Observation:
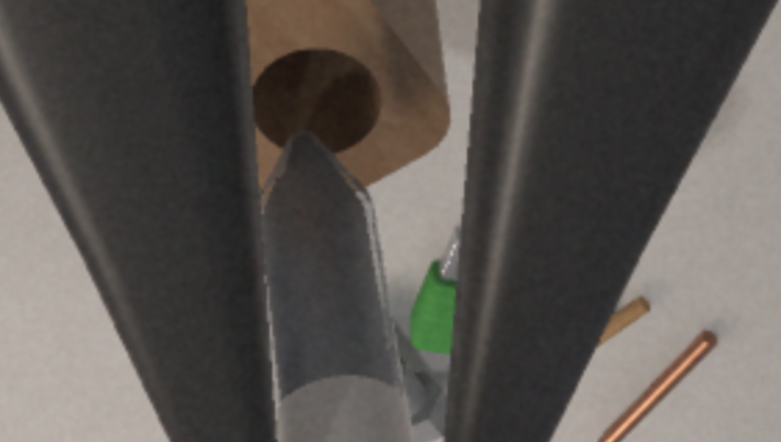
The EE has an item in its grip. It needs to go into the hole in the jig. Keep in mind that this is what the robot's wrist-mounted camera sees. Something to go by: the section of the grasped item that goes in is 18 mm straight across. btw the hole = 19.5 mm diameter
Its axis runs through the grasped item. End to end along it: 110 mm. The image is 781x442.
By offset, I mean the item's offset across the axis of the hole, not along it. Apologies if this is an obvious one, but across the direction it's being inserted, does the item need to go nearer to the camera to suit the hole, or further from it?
nearer
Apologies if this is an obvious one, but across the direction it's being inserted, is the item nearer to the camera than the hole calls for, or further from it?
further
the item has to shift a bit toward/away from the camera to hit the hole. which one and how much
toward, 6.6 mm
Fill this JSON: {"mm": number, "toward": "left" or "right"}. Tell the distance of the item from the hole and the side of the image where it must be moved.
{"mm": 2.3, "toward": "right"}
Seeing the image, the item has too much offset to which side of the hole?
The left
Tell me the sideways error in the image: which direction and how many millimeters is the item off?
Left, 2.3 mm
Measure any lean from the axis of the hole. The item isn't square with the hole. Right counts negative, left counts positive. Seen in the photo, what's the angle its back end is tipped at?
-3°
